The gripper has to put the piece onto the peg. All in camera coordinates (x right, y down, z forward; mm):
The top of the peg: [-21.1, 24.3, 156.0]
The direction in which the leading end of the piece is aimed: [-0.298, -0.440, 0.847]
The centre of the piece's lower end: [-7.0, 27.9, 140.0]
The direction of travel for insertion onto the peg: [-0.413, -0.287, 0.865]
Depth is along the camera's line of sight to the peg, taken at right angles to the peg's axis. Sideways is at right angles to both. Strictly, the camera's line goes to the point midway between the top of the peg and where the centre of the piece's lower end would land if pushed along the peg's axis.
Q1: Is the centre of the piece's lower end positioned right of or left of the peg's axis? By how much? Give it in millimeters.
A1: 6.1 mm right

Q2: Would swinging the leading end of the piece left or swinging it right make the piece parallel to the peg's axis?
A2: Left

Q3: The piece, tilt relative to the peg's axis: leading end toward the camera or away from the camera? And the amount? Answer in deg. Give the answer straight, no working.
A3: 4° toward
